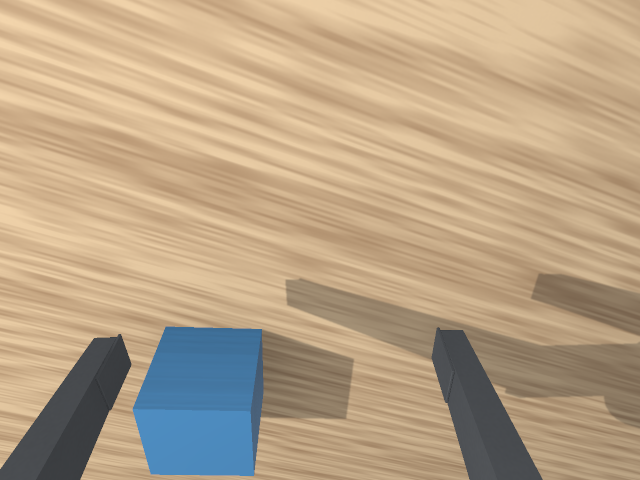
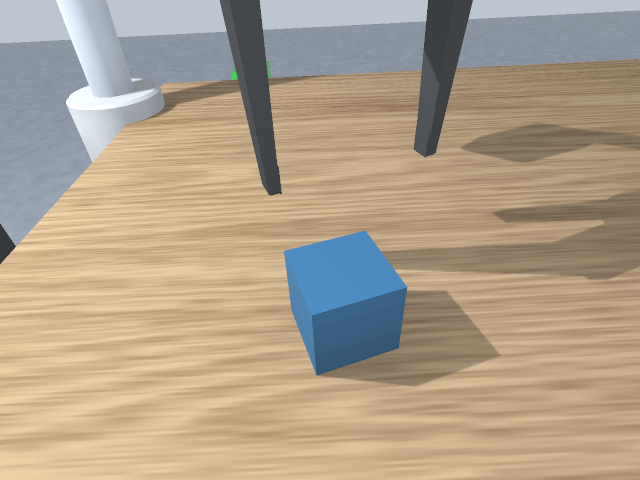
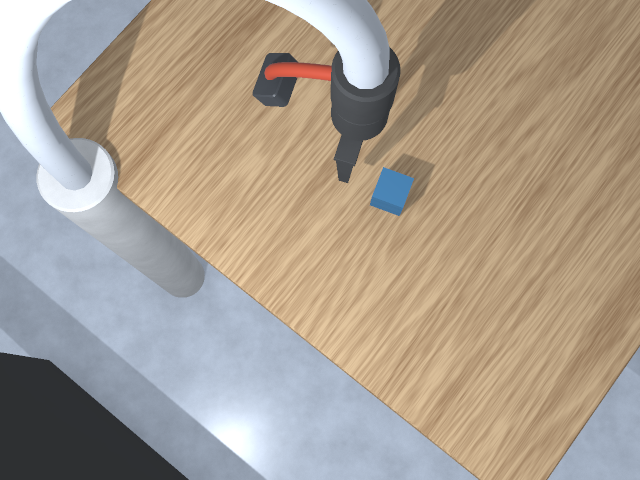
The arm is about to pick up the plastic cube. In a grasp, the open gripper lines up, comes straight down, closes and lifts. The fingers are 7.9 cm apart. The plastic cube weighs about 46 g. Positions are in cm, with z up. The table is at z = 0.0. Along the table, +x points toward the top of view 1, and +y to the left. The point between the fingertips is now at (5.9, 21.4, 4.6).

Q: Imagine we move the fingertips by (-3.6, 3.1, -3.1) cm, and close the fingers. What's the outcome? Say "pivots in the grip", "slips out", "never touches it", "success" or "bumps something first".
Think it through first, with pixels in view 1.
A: Open fingertips: (93, 357) and (313, 352)
Their height above the table: 1.5 cm
Way in: clear.
The fingers overlap it by 2.3 cm from their tips.
Width at the pads: 3.6 cm
Once gripped, the pads press on it head-on.
Weight: about 46 g
Center of mass: (208, 398), 1.8 cm horizontally from the middle of where it's gripped
The pads can hold that.
Answer: success

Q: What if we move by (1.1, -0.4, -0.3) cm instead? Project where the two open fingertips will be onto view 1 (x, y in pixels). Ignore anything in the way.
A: (136, 308) and (452, 301)

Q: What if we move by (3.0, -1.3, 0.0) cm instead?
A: (154, 251) and (512, 243)
